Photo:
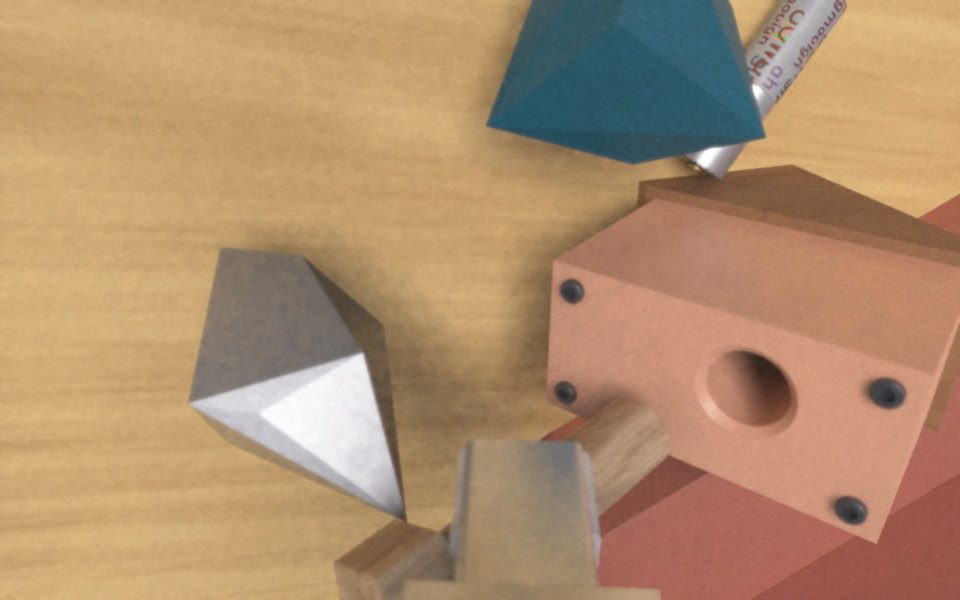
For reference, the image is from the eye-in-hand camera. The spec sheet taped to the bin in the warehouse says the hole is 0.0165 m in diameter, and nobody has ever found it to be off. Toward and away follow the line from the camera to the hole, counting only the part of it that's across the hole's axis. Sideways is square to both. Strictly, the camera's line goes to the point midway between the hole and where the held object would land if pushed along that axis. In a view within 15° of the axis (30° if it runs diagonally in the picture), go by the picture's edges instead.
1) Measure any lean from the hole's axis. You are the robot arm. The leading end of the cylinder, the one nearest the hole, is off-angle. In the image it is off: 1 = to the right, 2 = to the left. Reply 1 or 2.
1
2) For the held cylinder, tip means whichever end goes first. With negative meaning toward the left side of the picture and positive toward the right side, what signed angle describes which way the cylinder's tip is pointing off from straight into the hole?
+6.0°
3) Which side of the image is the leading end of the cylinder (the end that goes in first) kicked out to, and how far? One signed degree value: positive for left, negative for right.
-6.0°
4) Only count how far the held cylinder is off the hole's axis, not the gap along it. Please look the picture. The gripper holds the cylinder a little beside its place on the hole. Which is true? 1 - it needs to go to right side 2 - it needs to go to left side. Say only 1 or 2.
1
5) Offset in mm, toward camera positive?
-20.2 mm
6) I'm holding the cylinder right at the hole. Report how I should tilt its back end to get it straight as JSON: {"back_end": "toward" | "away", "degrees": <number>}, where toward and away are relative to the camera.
{"back_end": "toward", "degrees": 6.4}
